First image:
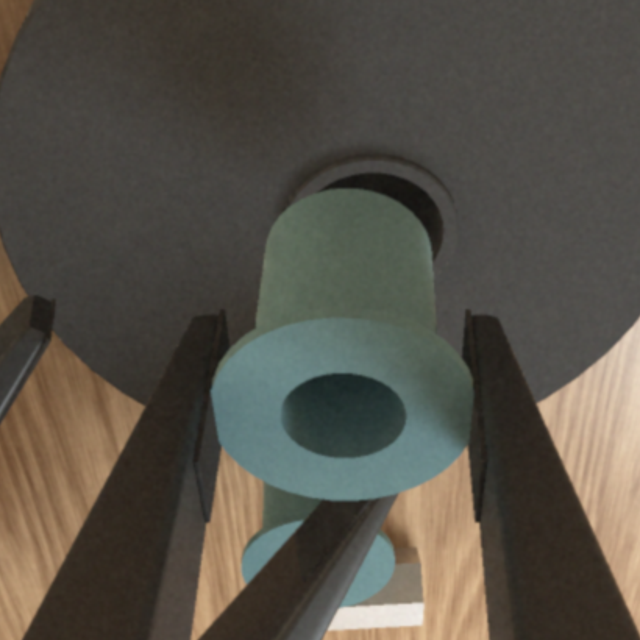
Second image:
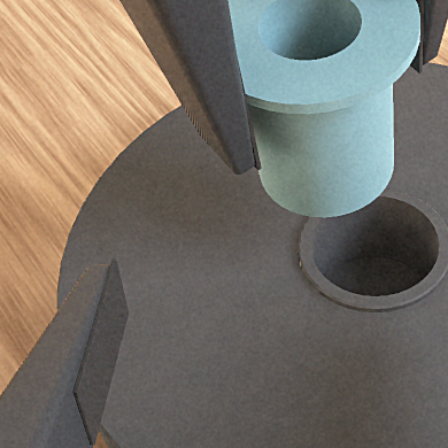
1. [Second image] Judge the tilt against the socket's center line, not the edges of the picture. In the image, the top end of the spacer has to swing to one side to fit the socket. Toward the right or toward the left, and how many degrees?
Toward the right, 2.2°
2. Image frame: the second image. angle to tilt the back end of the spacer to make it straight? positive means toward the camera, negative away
-3.5°
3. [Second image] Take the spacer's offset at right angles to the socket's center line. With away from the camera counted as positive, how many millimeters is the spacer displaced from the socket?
4.9 mm
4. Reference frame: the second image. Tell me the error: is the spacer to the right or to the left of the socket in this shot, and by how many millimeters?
To the left, 9.2 millimeters
